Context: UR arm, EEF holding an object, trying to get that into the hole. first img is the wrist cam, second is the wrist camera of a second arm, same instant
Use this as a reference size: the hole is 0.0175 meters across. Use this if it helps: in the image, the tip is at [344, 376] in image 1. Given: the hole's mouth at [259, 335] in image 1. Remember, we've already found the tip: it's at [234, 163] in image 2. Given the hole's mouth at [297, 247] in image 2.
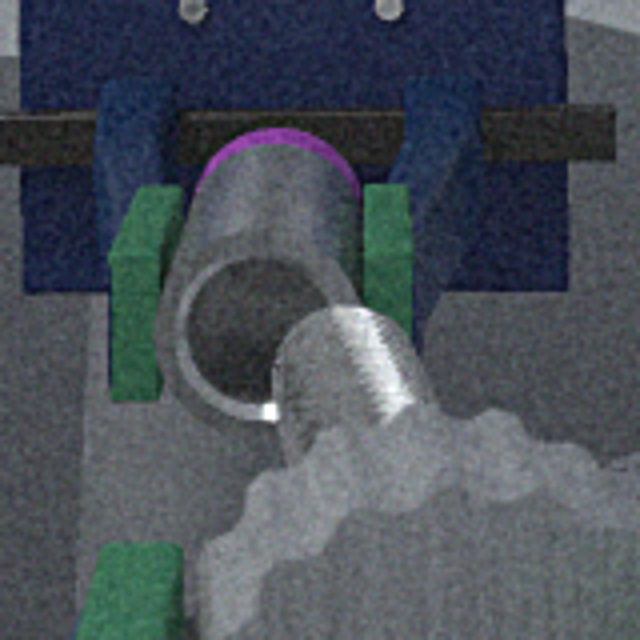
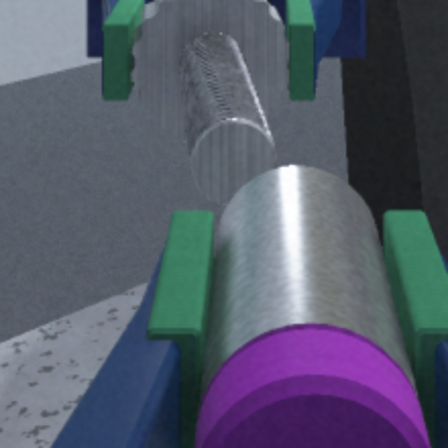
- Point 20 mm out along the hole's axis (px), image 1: [249, 395]
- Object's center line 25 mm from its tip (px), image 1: [372, 468]
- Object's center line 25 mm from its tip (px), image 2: [223, 115]
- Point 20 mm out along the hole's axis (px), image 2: [293, 193]
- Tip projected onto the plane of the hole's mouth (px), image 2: [229, 224]
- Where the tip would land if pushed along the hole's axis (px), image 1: [346, 304]

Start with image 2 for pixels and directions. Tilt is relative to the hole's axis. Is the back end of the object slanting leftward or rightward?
It slants leftward.

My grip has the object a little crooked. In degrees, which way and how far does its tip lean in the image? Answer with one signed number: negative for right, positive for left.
-7°

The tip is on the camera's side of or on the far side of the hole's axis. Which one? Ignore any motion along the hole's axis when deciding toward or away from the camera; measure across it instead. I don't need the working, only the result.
Camera's side

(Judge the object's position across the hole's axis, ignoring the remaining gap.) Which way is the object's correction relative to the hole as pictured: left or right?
Right

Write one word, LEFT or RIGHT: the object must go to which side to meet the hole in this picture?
RIGHT

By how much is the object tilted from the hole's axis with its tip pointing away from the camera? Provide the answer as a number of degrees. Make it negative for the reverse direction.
0

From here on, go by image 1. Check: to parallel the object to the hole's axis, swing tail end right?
No

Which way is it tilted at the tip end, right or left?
left
